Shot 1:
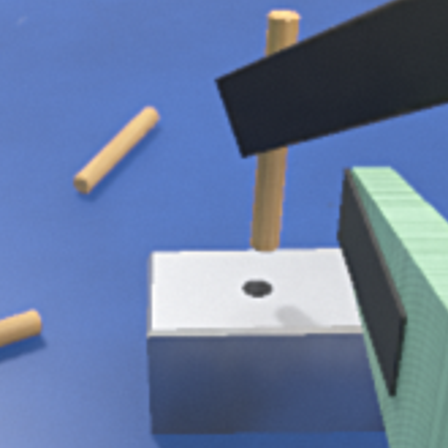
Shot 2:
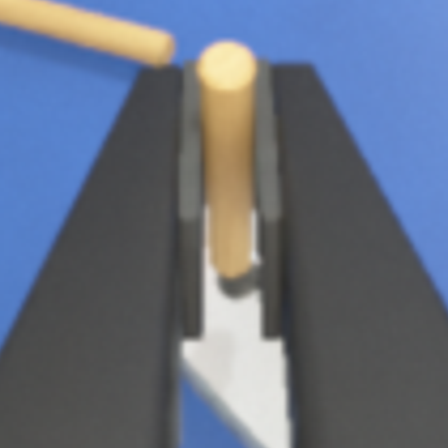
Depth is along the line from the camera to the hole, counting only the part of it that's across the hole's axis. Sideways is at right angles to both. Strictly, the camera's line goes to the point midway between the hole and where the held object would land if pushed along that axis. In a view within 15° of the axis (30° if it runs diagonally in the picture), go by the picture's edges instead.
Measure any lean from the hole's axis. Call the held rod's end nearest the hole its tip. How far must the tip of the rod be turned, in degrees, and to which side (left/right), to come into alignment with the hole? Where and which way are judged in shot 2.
10 degrees, right

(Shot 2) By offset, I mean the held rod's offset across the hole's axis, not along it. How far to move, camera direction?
0.8 mm away from the camera.

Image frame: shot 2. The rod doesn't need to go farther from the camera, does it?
Yes, it does.

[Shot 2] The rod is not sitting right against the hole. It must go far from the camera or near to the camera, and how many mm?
Far from the camera, by 0.8 mm.
